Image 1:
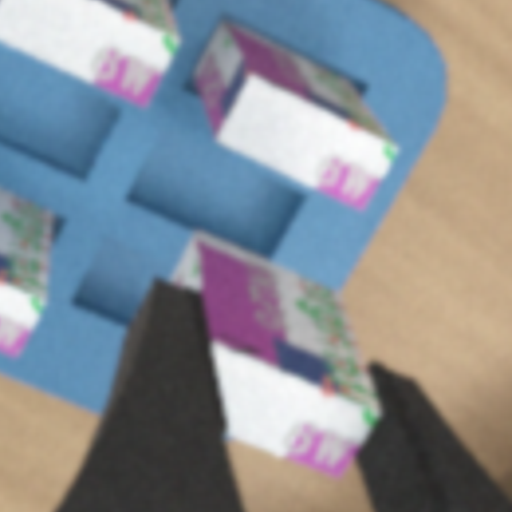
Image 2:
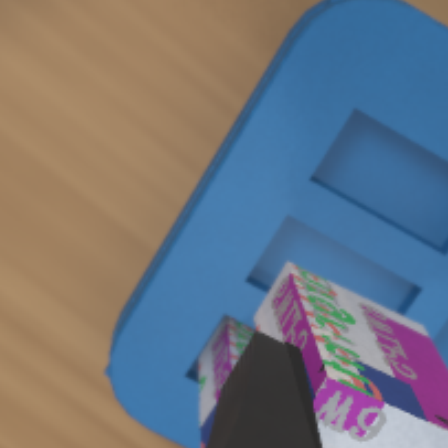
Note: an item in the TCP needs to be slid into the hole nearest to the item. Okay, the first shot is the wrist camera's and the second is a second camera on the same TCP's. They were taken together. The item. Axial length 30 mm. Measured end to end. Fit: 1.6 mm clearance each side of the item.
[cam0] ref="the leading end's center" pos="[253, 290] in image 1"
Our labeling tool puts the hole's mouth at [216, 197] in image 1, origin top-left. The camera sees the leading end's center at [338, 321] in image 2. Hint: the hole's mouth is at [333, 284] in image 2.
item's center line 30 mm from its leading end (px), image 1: [275, 412]
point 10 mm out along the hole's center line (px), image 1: [224, 225]
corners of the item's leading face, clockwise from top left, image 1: [196, 229], [340, 292], [307, 349], [166, 289]
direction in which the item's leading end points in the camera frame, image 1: [0.06, -0.33, 0.94]
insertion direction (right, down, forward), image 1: [0.00, -0.35, 0.94]
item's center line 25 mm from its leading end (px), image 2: [380, 424]
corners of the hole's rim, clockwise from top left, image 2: [287, 214], [422, 288], [378, 352], [244, 281]
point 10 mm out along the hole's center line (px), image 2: [342, 312]
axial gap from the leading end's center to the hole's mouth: 22.2 mm
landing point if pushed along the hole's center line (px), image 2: [319, 259]
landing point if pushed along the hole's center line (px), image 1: [233, 223]

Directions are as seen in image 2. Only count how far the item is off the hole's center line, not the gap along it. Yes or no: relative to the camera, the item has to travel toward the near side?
No

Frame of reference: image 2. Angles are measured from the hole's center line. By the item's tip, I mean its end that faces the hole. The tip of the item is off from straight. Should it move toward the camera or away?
away

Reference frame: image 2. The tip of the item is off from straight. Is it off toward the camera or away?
toward

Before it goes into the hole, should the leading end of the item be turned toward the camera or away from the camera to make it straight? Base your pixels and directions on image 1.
toward

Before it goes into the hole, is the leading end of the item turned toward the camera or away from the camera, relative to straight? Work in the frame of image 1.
away

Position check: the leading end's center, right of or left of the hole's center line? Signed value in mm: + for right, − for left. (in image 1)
1.3

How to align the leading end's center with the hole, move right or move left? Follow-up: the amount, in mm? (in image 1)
left, 1.3 mm

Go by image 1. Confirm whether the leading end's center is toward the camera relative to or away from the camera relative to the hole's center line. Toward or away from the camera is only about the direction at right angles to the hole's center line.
away

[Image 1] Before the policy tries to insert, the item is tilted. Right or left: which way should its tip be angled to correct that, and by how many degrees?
Left, 2.6 degrees

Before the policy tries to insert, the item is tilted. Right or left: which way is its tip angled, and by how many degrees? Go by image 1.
Right, 2.6 degrees
